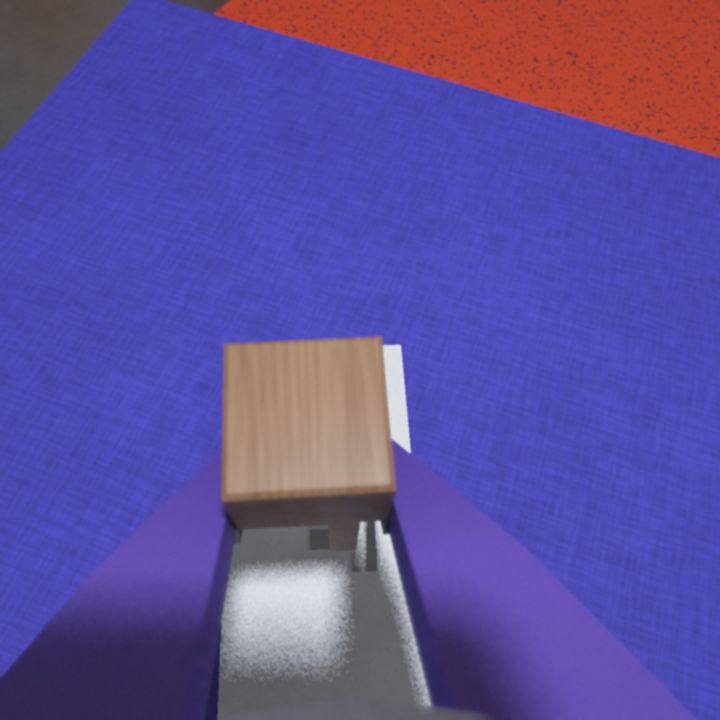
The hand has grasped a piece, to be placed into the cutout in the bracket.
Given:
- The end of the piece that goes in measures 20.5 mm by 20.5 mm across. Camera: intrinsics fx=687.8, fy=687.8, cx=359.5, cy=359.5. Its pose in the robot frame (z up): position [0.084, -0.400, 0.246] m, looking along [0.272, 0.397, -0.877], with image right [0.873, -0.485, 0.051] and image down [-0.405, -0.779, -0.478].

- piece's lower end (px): [317, 515]
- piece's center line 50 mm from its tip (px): [311, 465]
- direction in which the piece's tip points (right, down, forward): [-0.03, 0.42, 0.91]

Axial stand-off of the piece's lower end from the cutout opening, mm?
Unclear when looking along the axis: roughly 11 to 35 mm. A side view would settle it.
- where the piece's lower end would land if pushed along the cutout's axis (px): [317, 540]

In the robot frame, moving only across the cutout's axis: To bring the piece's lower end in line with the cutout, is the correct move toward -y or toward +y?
-y

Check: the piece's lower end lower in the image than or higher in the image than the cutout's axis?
lower

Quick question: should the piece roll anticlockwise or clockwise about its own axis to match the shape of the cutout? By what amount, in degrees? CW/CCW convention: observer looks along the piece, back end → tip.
clockwise, 1°

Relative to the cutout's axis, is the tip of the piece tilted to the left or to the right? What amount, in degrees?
right, 1°

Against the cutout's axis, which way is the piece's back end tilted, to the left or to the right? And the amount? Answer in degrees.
left, 1°

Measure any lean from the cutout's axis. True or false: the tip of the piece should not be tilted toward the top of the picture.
True

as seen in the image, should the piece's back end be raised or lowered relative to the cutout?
it should be raised.

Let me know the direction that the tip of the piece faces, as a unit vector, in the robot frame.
[0.05, 0.05, -1.00]

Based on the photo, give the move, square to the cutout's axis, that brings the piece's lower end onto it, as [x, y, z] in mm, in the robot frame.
[7.5, -3.0, 0.0]
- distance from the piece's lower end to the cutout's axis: 8.1 mm
